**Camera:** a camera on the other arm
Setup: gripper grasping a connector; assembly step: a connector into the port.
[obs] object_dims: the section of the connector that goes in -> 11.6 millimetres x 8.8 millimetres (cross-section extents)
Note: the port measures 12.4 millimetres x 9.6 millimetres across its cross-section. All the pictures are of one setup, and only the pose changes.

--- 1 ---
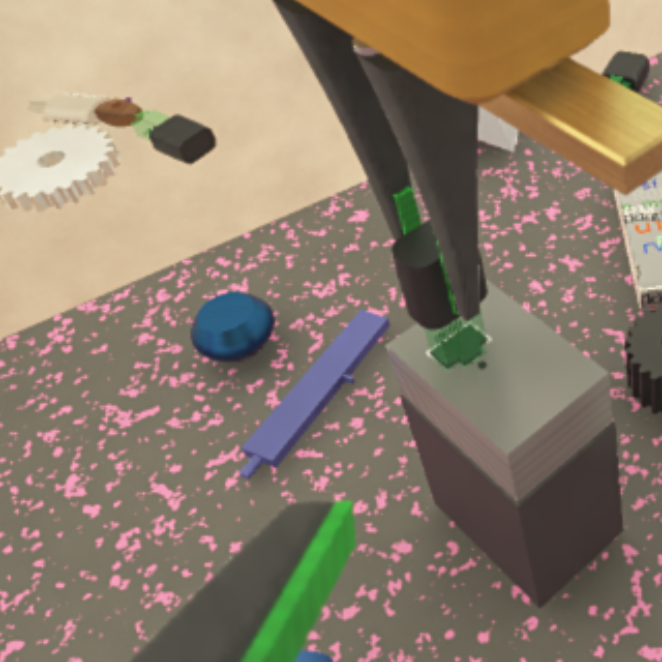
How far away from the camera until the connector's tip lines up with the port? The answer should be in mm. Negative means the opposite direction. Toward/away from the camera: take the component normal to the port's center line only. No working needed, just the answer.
0.0

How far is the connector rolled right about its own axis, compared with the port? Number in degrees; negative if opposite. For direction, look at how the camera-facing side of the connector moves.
0.0

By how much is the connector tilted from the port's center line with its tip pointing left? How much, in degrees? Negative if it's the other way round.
0.0

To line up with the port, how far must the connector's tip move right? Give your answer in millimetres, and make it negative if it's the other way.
0.0

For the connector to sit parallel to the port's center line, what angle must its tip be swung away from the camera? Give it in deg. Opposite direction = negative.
0.0

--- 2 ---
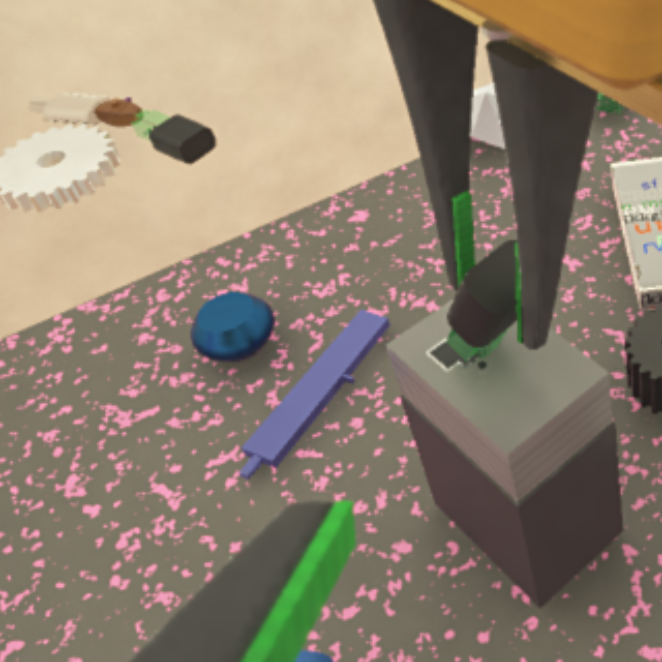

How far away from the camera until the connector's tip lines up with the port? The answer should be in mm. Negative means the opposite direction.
1.4

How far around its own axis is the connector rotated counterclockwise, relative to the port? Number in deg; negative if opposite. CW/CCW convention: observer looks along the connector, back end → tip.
5.5

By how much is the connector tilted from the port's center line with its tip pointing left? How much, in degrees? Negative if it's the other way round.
14.8

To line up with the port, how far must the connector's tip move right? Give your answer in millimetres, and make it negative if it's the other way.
-3.8

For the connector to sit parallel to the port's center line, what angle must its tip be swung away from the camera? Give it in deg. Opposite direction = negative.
-24.1

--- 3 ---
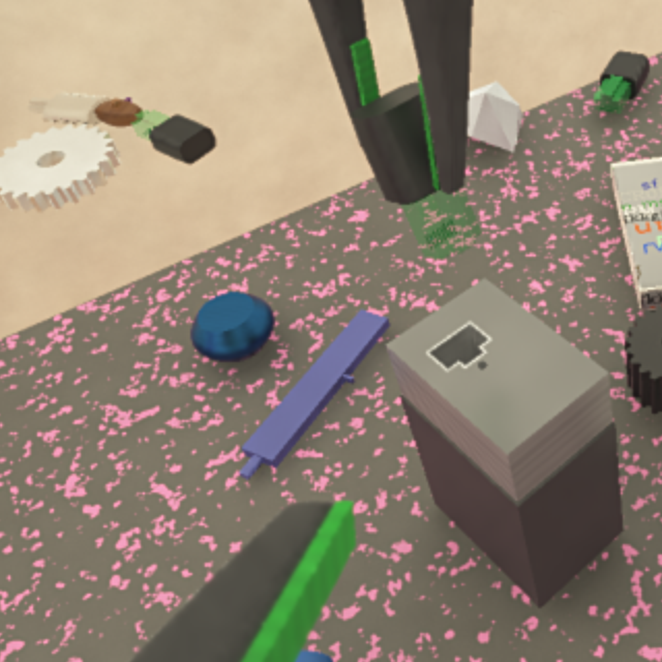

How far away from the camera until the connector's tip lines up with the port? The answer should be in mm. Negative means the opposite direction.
-2.4

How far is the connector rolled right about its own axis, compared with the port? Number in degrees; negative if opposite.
3.0

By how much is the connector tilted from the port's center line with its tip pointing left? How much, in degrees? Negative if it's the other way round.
-9.3

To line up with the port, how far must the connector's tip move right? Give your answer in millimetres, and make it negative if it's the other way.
-3.9

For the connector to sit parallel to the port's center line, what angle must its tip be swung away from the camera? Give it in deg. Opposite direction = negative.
18.5

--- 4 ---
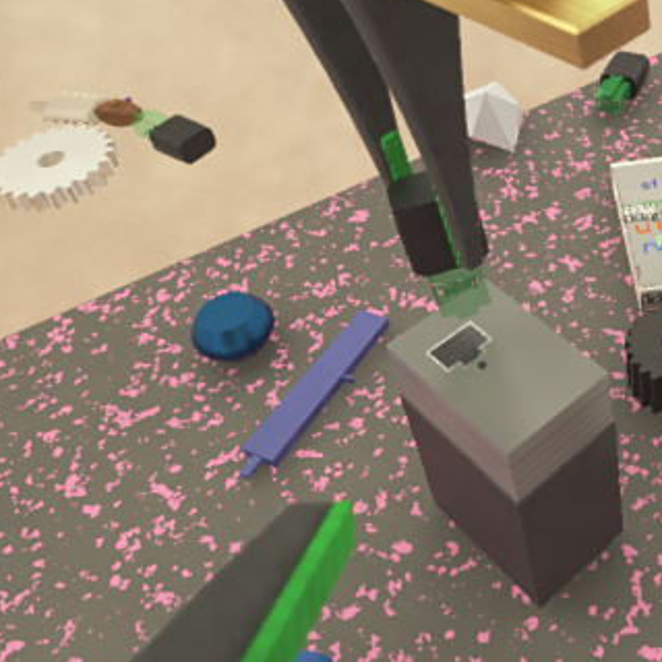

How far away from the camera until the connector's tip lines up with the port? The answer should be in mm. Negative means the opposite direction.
-4.4

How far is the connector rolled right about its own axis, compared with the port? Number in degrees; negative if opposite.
-27.6

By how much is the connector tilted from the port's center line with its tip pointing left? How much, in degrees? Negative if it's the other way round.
-3.7

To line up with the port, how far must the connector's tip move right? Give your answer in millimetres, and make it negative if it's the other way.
-3.7

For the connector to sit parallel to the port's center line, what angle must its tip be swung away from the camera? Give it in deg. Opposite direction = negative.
3.0

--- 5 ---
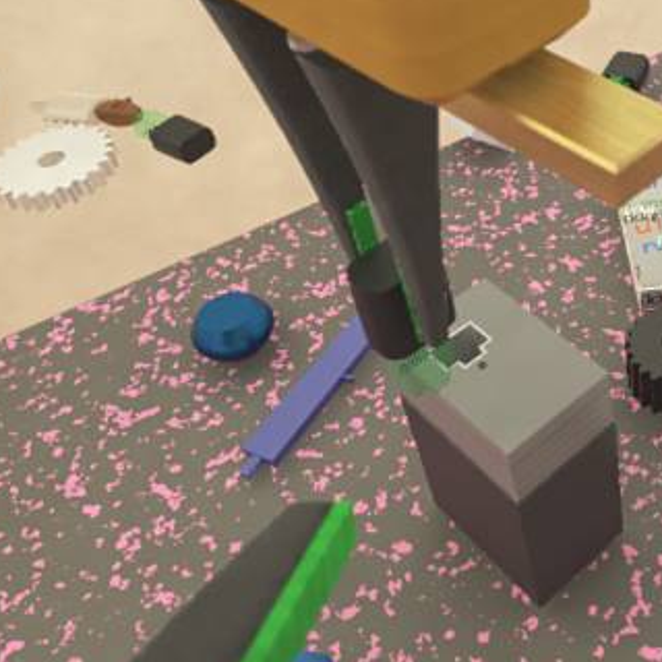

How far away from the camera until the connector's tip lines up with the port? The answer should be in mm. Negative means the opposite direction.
16.4

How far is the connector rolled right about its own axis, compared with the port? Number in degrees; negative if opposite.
2.8

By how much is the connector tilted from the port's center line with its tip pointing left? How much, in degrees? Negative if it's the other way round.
0.0

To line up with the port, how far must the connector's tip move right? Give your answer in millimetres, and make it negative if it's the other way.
8.6

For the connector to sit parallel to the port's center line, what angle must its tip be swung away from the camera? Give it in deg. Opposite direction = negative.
0.0

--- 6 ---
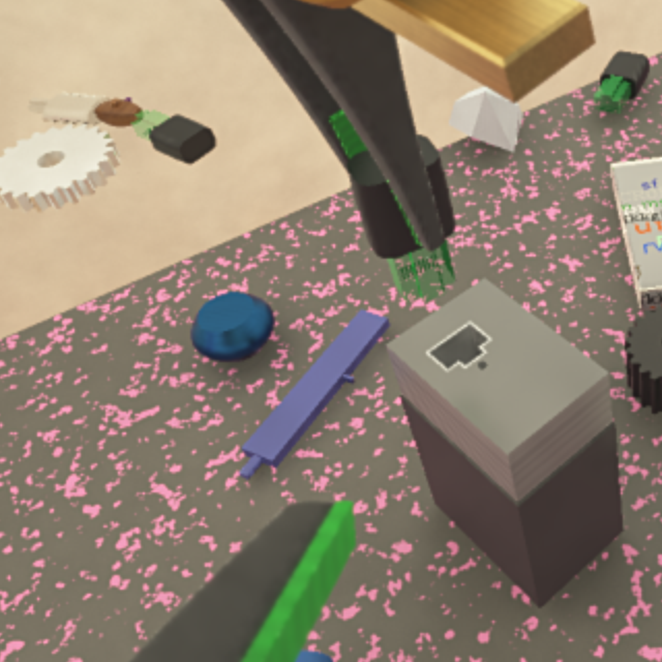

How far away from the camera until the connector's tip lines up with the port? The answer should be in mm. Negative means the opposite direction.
0.3

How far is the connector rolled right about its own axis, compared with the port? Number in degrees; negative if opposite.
-14.4

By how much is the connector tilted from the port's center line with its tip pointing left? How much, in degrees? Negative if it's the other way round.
0.0

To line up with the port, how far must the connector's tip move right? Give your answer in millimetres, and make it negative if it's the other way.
3.8

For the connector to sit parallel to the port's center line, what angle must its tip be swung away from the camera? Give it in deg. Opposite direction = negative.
0.0

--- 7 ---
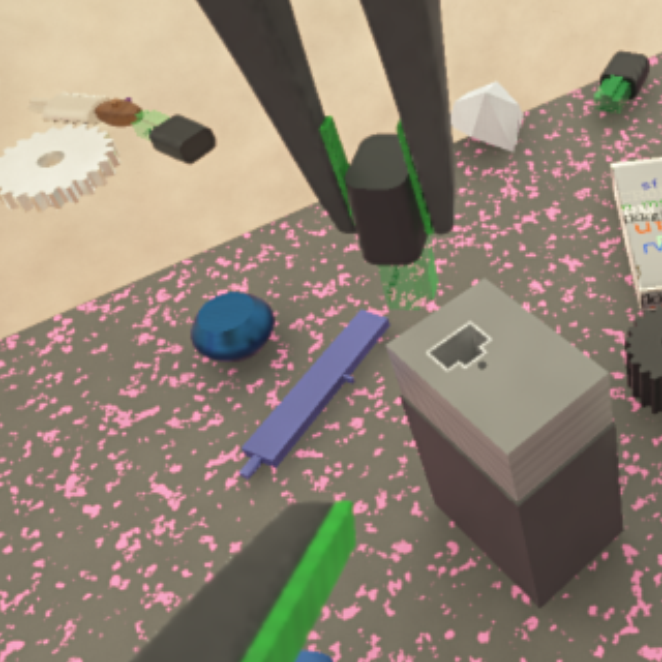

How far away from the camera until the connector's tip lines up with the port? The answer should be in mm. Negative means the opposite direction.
4.9

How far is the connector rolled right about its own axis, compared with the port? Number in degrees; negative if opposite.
40.8

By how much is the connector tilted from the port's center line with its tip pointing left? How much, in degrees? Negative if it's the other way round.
2.5

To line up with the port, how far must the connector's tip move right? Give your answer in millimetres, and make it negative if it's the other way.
7.2

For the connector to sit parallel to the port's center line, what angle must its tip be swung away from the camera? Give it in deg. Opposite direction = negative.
0.2

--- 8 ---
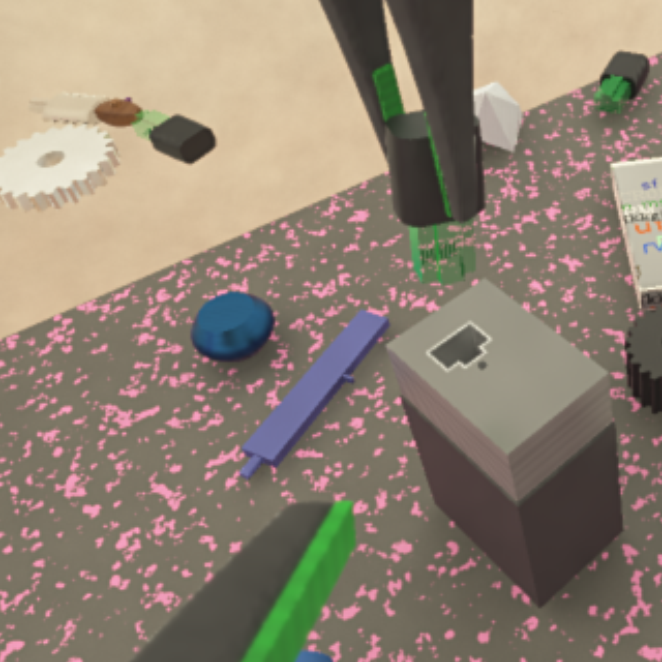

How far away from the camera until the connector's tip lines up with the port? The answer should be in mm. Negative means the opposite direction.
4.8

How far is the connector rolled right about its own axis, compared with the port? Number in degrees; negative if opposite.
-17.5

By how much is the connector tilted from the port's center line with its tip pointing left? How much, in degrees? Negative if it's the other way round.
7.2

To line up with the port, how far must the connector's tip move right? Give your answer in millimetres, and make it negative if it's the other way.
-0.8

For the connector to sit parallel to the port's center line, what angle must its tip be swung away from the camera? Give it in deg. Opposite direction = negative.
8.6
